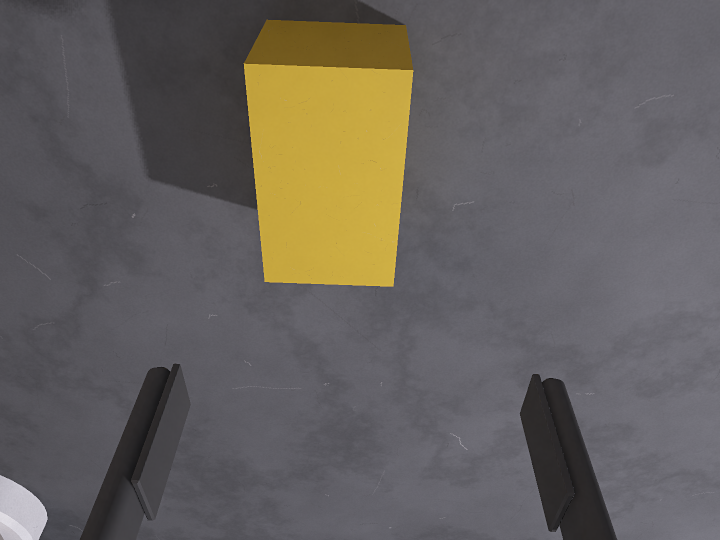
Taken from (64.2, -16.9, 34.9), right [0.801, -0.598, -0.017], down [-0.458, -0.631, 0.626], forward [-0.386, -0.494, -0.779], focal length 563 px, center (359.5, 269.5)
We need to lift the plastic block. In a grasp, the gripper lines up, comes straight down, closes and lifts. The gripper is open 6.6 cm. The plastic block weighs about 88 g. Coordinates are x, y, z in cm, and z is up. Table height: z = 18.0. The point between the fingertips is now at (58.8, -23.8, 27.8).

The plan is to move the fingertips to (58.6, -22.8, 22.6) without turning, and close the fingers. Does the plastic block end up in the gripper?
No

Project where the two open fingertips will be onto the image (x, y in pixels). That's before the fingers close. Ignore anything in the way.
(205, 210) and (458, 218)

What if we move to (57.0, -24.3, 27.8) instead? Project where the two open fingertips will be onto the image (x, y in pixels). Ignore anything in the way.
(147, 431) and (458, 440)

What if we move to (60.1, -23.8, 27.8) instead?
(235, 356) and (590, 366)

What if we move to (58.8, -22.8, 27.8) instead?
(148, 357) and (502, 367)
